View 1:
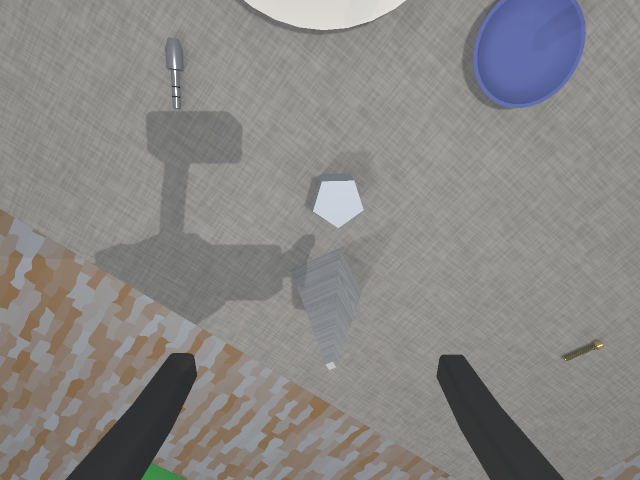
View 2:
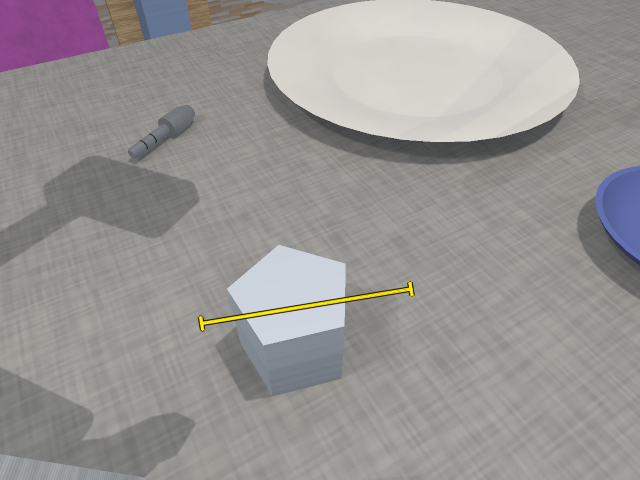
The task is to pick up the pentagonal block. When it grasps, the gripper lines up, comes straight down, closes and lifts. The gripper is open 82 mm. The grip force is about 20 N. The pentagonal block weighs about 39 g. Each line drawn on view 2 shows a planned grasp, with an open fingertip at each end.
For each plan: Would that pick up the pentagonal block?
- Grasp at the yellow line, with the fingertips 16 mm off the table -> Yes
